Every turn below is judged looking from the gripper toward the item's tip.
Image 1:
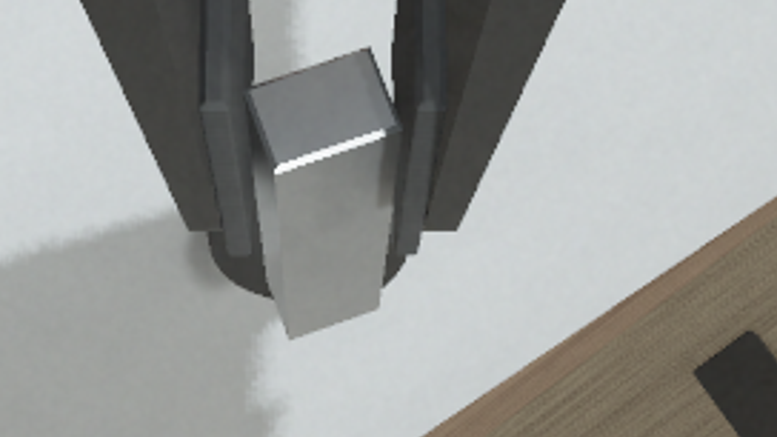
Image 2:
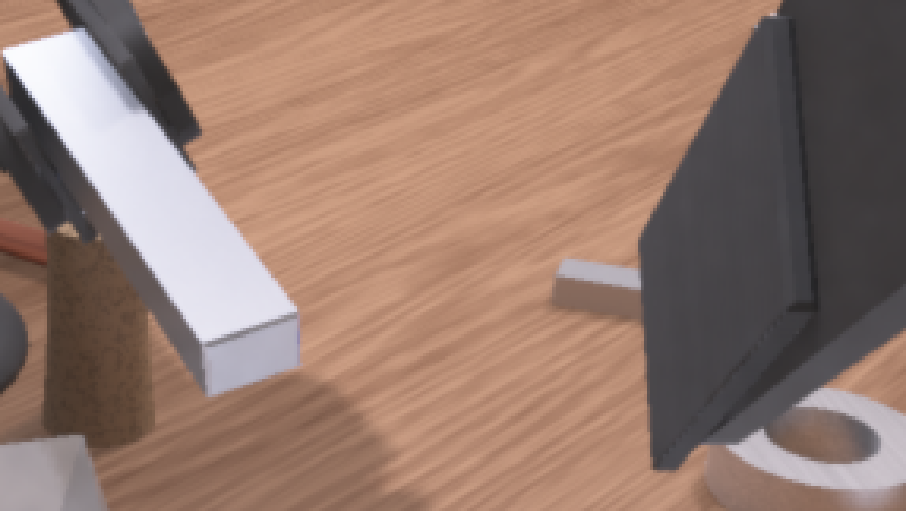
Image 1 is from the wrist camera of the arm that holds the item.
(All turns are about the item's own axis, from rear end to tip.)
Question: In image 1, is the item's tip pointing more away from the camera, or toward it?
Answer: Away
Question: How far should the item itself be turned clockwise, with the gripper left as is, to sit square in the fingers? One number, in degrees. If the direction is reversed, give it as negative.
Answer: +20
